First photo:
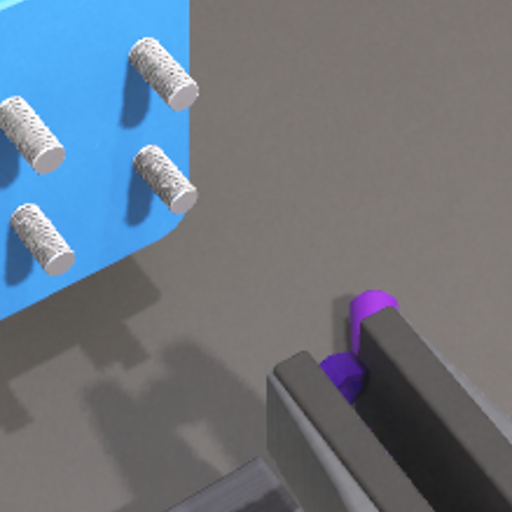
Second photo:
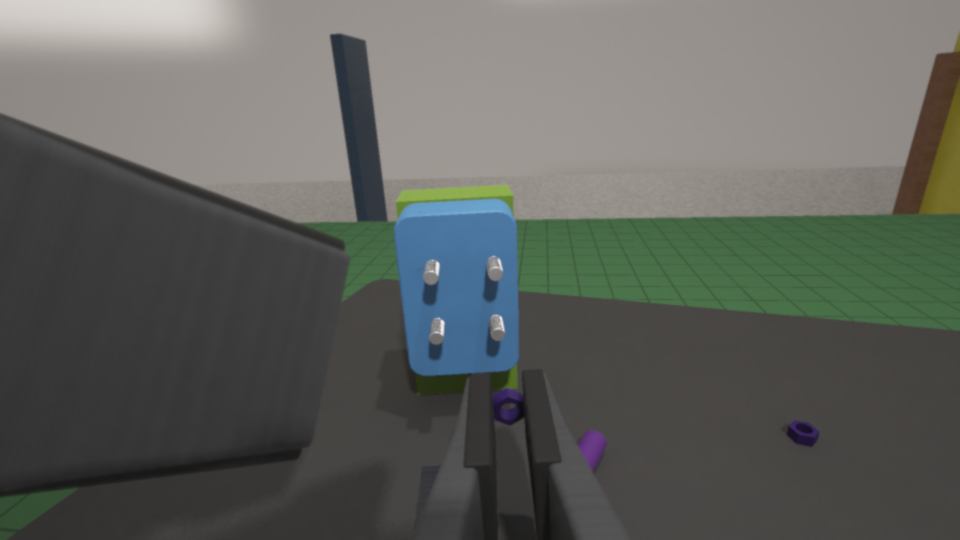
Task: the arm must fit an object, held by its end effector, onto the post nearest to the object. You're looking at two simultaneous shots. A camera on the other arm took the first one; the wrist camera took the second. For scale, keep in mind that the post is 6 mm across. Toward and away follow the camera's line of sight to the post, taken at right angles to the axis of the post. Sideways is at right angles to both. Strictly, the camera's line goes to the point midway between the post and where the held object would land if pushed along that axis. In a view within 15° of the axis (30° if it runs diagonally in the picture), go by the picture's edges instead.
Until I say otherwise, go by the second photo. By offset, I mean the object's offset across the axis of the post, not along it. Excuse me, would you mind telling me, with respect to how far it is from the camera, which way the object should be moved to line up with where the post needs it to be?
Nearer the camera

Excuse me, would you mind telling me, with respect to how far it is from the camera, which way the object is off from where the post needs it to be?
Too far from the camera

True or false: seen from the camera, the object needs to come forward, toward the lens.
True
